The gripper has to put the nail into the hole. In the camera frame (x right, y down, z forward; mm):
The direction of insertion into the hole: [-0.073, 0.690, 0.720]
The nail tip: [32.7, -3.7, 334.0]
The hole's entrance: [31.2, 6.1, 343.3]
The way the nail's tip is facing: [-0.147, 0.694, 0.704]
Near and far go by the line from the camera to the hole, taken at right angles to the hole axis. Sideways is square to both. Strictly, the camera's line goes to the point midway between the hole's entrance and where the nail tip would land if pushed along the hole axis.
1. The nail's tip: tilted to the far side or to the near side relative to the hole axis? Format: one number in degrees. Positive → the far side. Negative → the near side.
-2

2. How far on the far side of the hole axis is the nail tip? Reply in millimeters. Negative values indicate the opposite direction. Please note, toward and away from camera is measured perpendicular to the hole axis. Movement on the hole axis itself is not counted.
0.7

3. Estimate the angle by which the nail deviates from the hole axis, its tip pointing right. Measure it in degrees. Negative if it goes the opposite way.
-4

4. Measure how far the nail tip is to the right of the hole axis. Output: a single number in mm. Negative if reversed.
0.3
